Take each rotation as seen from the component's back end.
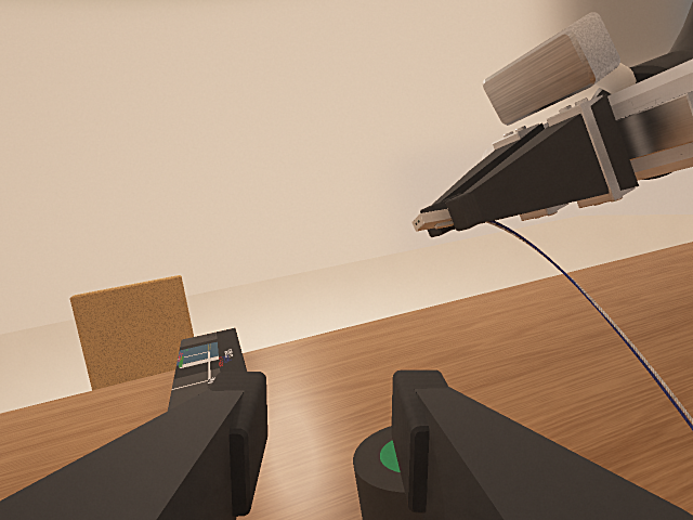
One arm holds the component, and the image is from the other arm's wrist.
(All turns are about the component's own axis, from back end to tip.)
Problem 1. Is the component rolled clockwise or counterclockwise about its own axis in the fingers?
clockwise
